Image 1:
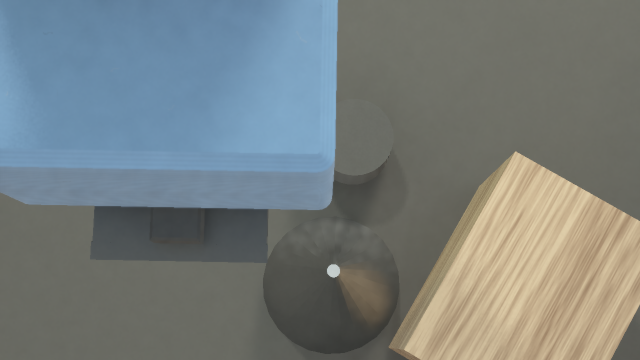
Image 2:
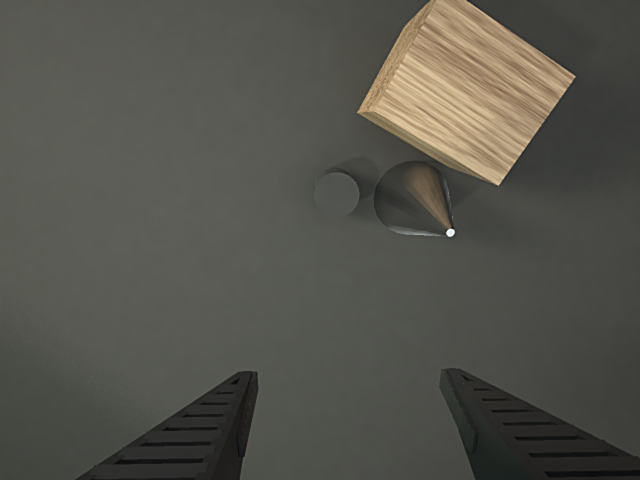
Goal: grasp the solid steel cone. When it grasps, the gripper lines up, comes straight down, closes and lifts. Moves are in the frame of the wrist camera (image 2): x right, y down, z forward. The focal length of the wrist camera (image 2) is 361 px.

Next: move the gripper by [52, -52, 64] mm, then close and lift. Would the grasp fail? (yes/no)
no
